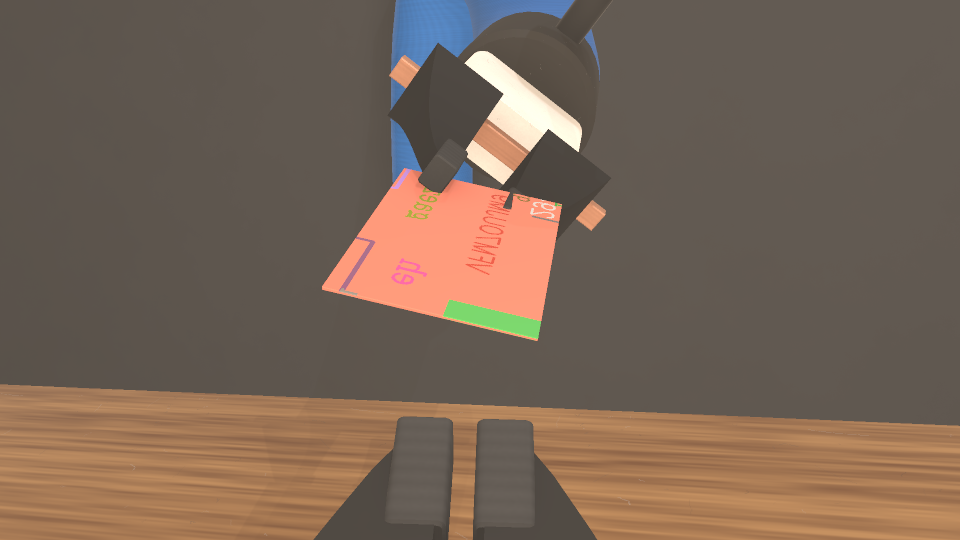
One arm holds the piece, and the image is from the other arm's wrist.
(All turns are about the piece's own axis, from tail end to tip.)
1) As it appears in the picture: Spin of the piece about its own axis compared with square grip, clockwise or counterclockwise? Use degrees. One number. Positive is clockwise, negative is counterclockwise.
-26
